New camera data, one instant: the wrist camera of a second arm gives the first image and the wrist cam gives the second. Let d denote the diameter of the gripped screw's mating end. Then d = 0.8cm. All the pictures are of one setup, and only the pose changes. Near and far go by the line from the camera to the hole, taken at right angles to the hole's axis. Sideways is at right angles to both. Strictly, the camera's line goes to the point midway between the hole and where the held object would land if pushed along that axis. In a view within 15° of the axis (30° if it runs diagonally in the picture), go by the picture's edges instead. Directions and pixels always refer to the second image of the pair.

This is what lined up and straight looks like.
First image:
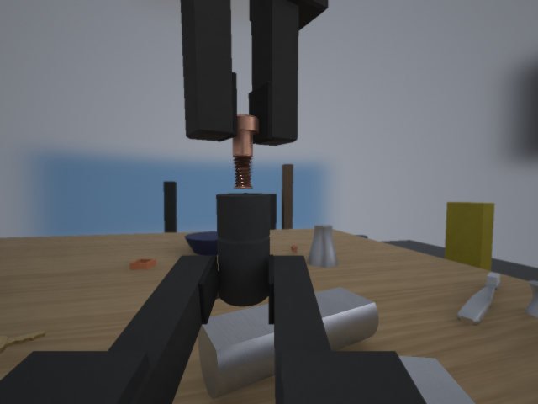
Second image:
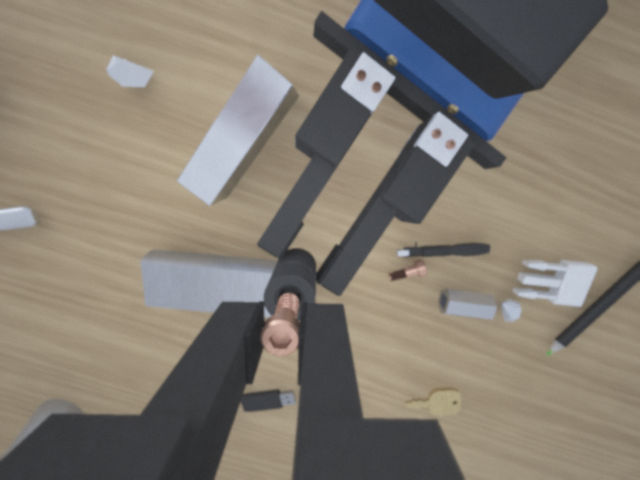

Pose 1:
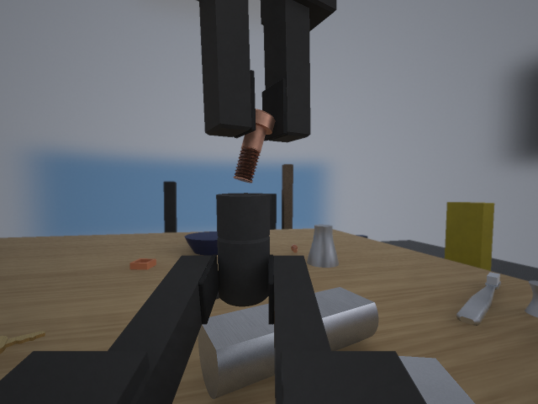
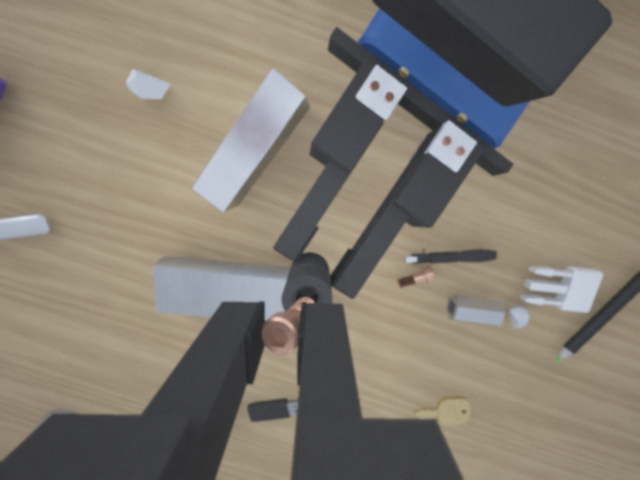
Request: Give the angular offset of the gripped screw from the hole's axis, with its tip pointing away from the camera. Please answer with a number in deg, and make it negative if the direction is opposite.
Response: 0

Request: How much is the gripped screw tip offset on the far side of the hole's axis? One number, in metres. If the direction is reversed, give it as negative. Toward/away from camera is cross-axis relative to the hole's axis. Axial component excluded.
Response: 0.0003

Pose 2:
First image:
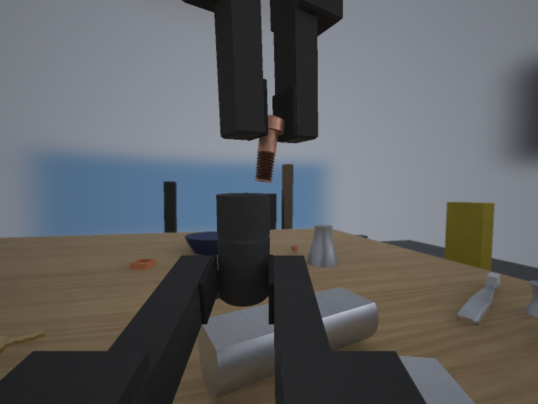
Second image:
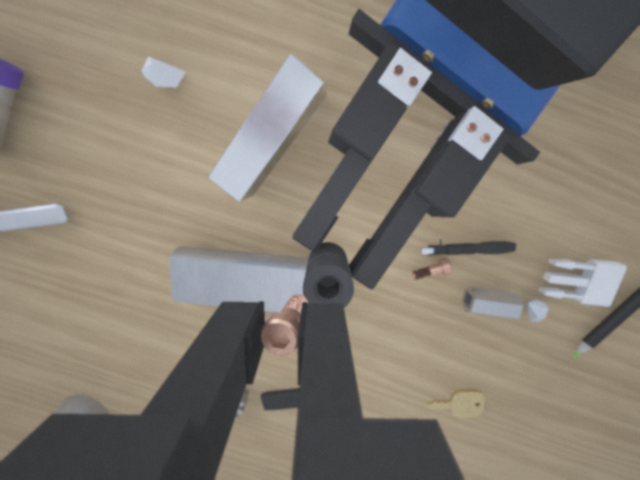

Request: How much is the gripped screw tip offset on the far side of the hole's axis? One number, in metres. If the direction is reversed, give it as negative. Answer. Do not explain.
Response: 0.0050

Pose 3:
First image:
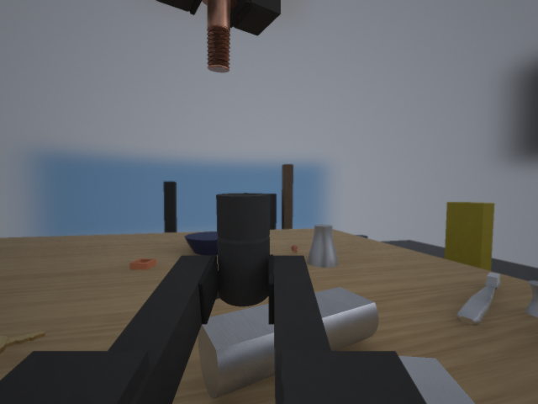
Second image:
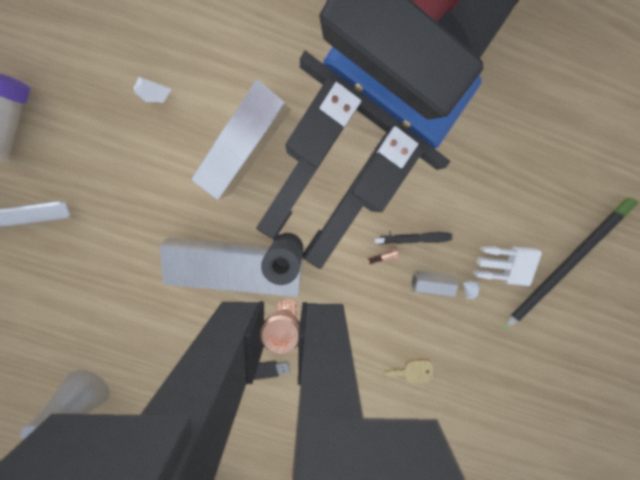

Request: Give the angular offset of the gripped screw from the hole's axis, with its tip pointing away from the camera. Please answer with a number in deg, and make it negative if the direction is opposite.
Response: 8

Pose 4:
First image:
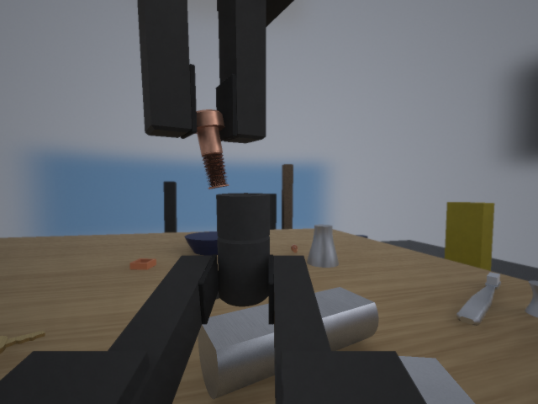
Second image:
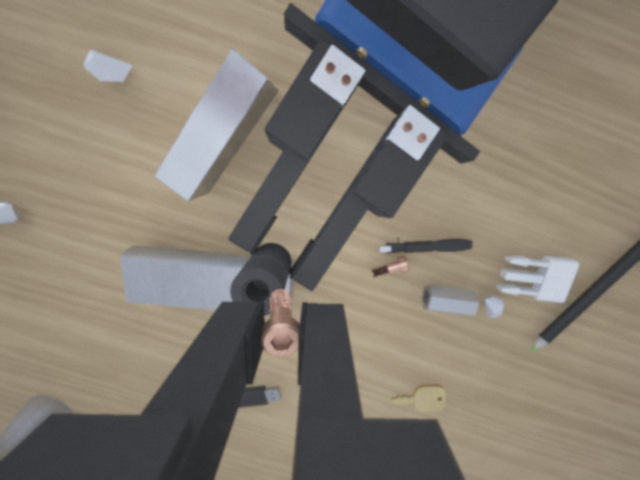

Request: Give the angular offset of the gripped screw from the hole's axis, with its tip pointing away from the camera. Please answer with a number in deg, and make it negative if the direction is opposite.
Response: -3

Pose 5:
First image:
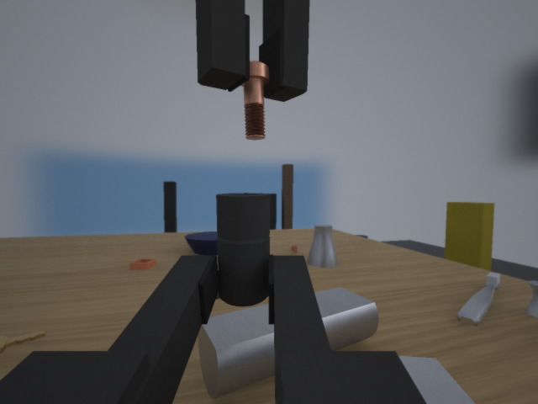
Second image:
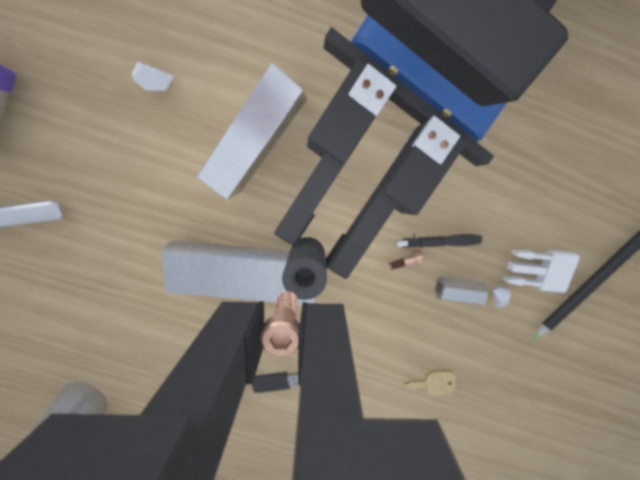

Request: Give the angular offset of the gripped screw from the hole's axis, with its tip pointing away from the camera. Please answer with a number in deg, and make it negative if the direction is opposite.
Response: -2
